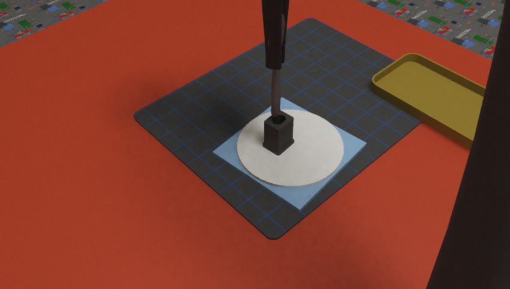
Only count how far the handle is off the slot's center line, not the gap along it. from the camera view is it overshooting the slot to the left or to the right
to the left
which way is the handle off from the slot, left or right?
left
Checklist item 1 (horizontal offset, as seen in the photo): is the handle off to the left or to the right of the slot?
Left
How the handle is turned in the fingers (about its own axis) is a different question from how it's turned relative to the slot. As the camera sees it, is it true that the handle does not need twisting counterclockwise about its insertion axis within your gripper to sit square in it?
No
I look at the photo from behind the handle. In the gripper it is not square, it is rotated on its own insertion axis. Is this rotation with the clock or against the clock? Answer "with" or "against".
with
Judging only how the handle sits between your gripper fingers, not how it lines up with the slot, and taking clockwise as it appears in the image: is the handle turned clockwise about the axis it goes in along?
Yes
